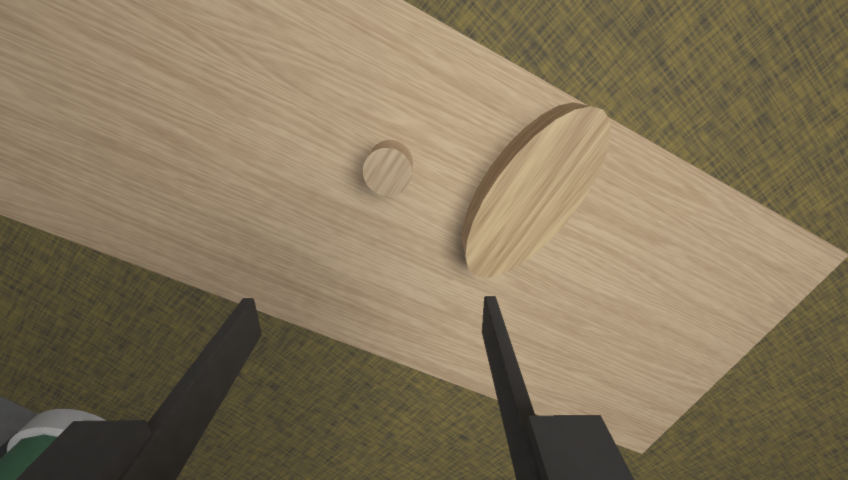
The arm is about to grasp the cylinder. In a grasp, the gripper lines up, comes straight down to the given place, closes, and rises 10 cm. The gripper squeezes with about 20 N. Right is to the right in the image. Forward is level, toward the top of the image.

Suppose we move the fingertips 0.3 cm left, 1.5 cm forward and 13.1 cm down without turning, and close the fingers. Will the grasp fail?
No

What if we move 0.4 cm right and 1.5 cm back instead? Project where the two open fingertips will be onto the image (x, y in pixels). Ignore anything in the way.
(280, 352) and (492, 350)

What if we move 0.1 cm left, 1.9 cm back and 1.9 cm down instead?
(285, 327) and (470, 325)

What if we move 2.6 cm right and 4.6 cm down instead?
(362, 251) and (527, 250)
